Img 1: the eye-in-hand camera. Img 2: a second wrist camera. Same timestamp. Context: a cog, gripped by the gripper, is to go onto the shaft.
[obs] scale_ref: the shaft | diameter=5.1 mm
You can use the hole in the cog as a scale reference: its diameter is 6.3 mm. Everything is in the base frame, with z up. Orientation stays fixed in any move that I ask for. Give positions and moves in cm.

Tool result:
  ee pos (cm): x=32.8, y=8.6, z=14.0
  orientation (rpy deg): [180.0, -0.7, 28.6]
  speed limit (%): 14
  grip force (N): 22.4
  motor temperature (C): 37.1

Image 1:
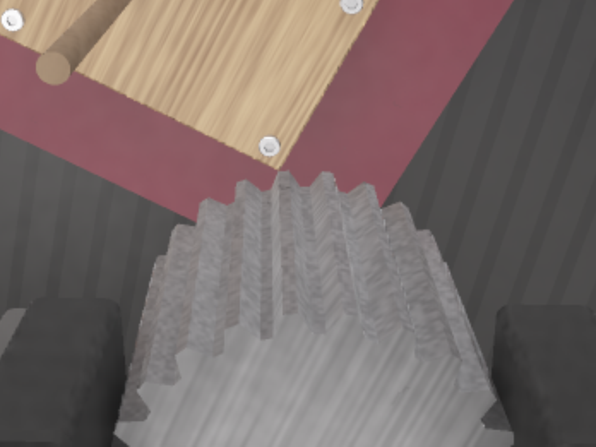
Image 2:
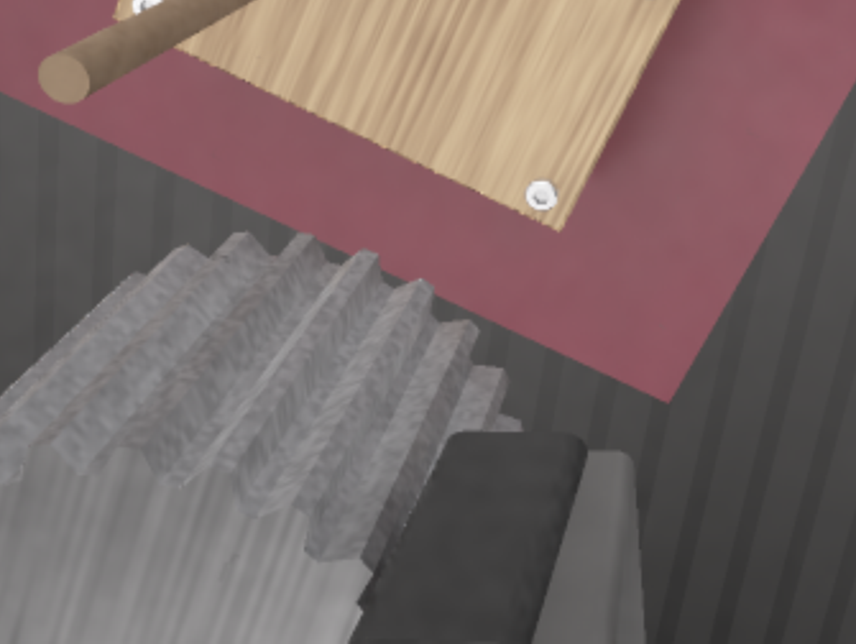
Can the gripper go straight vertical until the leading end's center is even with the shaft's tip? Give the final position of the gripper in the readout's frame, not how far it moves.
x=32.8, y=8.6, z=10.7

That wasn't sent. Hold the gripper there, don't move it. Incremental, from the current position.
x=0.0, y=0.0, z=0.0
